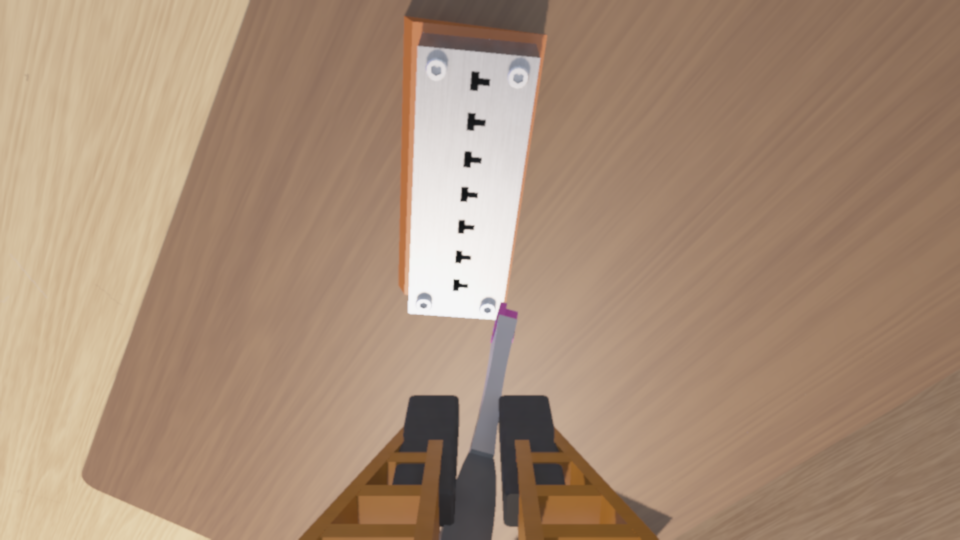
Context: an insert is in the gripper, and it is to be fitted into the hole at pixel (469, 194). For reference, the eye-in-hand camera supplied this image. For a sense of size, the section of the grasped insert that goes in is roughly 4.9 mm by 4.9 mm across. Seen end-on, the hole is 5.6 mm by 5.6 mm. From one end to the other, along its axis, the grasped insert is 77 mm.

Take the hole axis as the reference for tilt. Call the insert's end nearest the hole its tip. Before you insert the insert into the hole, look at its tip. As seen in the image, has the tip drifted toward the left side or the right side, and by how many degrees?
The right side, 9 degrees

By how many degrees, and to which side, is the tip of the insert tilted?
9° to the right

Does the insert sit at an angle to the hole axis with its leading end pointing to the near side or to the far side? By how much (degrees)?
1° to the far side

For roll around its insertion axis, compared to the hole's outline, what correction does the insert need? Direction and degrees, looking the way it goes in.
Counterclockwise 7°

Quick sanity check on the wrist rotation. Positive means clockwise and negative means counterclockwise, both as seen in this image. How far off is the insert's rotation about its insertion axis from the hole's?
7°

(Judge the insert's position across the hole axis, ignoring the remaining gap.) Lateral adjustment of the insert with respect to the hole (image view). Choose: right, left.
Left

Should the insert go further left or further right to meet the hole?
left

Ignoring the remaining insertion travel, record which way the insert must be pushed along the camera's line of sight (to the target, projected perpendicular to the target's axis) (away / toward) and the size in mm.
Toward, 1.6 mm

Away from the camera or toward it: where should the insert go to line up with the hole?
Toward it
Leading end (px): (507, 311)
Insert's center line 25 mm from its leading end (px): (493, 384)
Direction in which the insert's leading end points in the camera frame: [0.16, -0.57, 0.81]
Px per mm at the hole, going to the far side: 2.8
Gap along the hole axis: 56.8 mm
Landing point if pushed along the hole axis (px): (501, 198)
